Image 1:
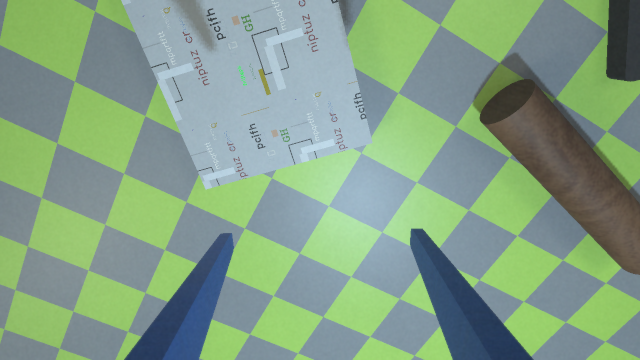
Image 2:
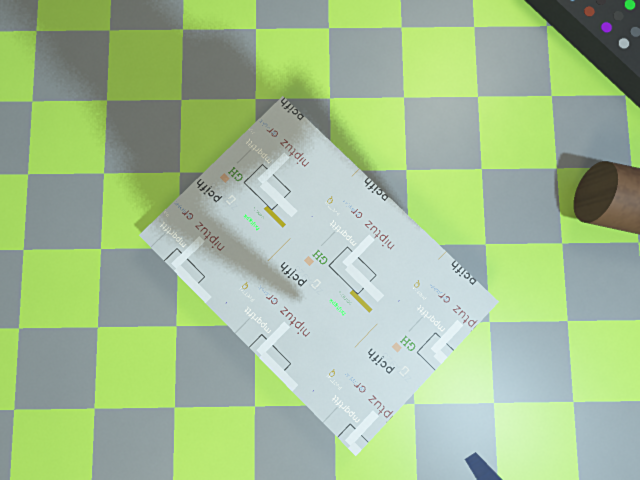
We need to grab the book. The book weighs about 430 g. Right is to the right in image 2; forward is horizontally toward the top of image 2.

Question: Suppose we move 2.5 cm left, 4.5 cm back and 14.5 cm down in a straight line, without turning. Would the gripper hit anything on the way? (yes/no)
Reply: yes
